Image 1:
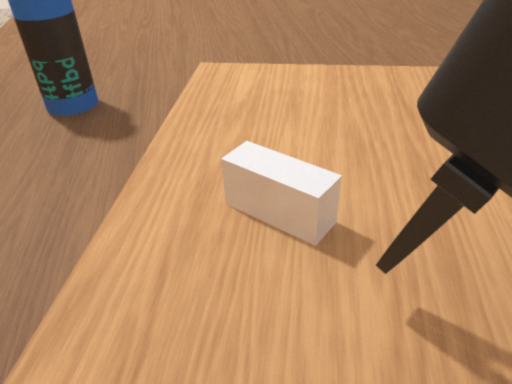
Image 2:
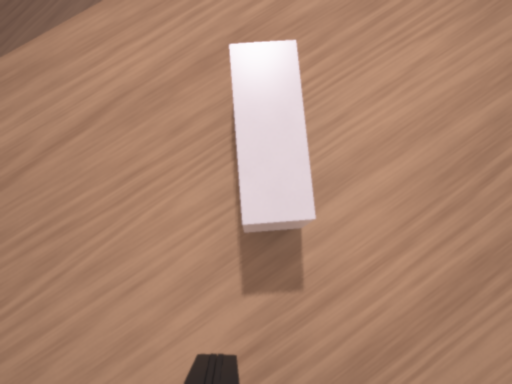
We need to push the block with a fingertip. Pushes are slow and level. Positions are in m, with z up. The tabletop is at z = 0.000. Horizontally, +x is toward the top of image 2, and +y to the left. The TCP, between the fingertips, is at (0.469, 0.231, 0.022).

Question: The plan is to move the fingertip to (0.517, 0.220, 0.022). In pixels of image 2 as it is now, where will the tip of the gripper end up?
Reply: (252, 214)

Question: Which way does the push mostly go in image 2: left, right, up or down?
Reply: up

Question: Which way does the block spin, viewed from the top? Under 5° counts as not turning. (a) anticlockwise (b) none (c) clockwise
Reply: b

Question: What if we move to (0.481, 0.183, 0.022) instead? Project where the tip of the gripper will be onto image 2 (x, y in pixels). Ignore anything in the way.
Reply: (360, 322)

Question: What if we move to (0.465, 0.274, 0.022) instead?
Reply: (82, 374)

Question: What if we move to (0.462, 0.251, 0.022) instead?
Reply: (154, 382)

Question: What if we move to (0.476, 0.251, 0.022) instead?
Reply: (157, 336)
